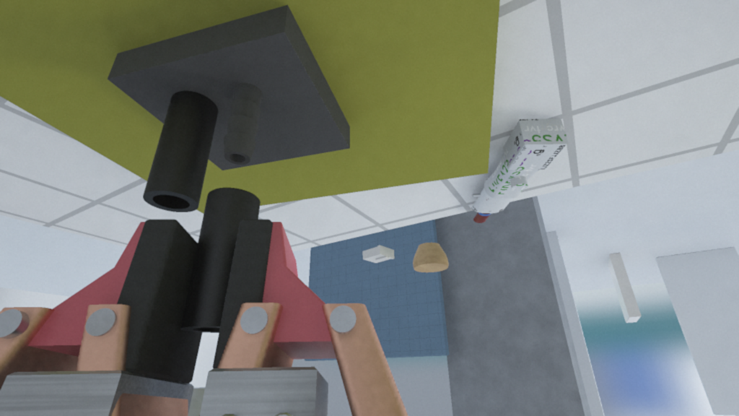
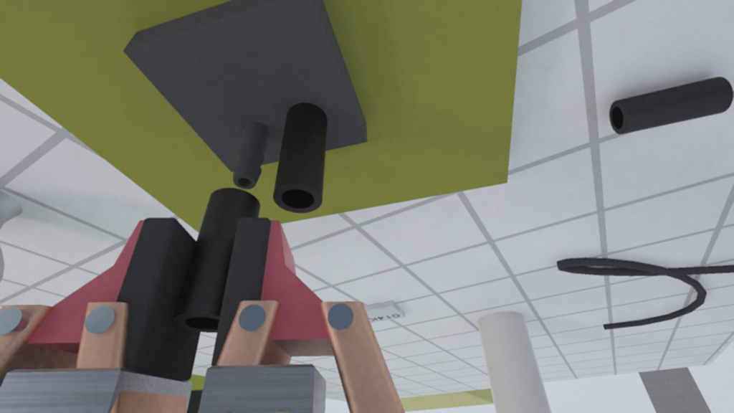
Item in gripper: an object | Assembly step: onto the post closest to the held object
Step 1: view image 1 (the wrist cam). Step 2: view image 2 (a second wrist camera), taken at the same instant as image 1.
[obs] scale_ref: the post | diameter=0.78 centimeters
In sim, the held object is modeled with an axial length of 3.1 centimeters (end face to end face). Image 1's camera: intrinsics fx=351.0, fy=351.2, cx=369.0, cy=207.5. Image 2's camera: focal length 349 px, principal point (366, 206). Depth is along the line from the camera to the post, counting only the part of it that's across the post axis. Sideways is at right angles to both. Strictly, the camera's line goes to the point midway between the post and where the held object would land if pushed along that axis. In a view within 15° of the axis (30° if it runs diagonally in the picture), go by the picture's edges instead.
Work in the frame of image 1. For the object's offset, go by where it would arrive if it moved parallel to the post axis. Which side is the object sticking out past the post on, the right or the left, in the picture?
right

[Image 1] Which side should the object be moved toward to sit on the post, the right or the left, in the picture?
left

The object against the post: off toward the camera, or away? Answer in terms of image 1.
away

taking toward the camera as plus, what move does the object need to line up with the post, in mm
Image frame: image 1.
+3 mm

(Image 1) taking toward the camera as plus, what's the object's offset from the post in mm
-3 mm
